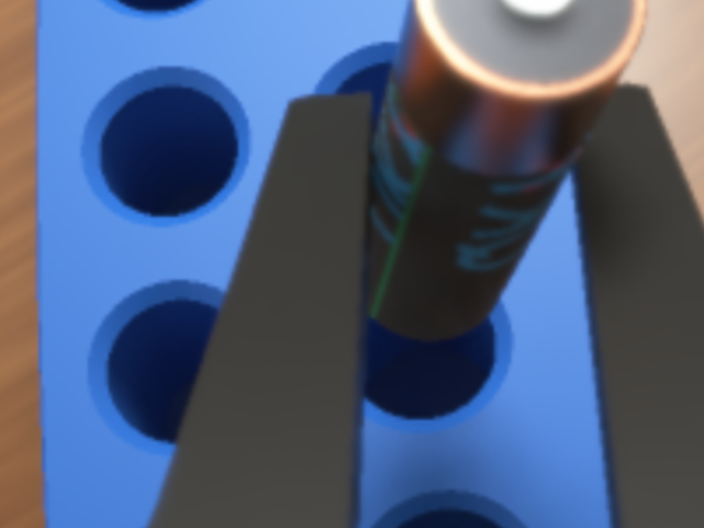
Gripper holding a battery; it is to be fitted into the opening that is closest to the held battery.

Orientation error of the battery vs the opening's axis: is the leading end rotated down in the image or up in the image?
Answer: Down
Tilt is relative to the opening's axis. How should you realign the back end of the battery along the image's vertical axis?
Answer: Tilt it down
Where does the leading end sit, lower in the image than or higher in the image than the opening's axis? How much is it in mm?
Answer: Higher, 0.3 mm
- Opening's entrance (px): [419, 342]
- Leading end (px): [426, 265]
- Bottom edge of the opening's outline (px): [418, 416]
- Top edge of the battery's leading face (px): [426, 192]
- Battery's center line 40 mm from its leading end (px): [504, 64]
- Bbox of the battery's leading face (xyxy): [347, 192, 505, 341]
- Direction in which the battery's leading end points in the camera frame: [-0.14, 0.55, 0.82]
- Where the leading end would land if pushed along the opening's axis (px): [436, 339]
